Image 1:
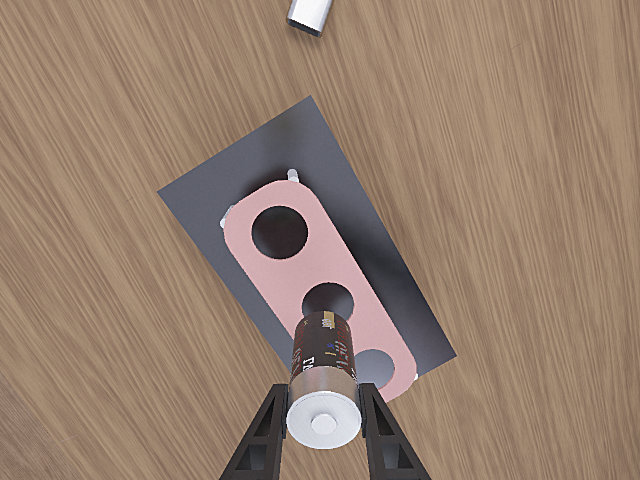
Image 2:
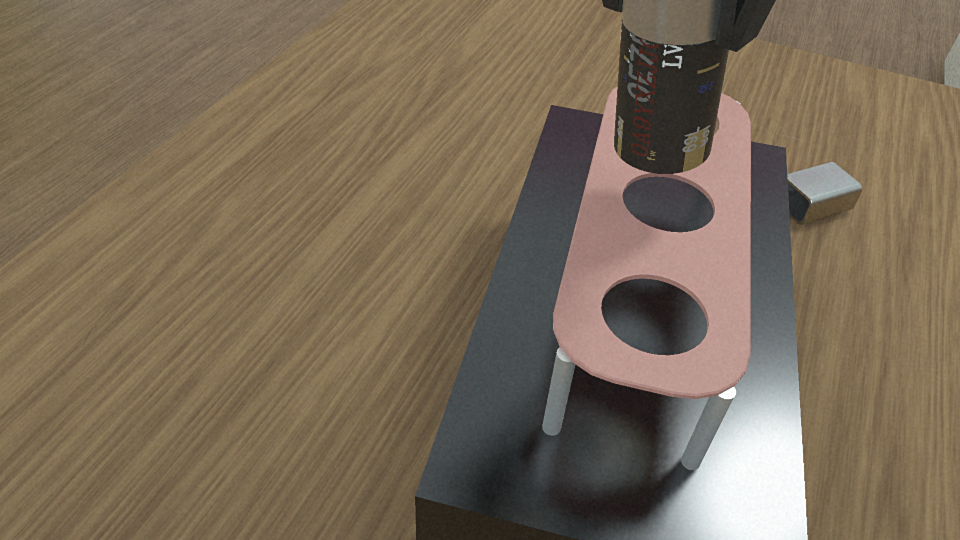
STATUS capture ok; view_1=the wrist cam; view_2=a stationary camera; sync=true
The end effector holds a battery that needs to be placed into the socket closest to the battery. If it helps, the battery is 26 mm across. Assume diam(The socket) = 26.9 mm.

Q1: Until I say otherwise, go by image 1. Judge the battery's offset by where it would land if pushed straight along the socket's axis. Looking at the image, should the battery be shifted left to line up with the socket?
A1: No
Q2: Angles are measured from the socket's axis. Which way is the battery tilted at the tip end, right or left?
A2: Right
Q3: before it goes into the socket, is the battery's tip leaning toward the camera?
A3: yes
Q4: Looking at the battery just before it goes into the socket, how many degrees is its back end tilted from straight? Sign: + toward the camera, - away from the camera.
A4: -3.9°
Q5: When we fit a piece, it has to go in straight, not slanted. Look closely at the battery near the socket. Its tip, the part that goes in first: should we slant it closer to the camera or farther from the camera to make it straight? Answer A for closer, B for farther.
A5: B
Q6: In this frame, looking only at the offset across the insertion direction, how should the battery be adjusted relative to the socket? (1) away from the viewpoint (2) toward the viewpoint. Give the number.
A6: 2
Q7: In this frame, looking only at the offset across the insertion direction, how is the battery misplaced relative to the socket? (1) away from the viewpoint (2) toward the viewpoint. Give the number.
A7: 1
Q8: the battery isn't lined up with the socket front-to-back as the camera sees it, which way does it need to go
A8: forward, toward the camera
